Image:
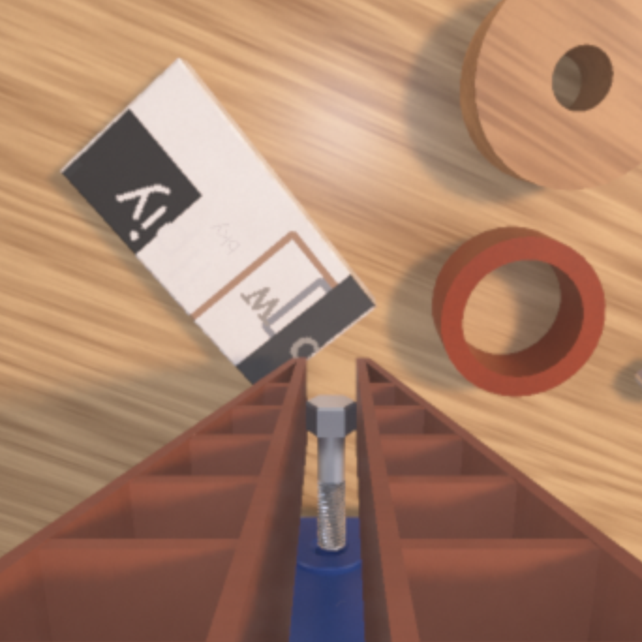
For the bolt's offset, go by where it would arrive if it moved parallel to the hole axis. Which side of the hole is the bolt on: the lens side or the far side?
the lens side
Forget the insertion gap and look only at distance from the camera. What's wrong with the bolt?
Too close to the camera.
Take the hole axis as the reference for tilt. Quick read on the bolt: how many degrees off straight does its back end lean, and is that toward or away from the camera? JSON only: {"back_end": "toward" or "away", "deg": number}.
{"back_end": "away", "deg": 3}
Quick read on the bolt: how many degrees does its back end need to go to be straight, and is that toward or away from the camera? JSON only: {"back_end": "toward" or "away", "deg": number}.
{"back_end": "toward", "deg": 3}
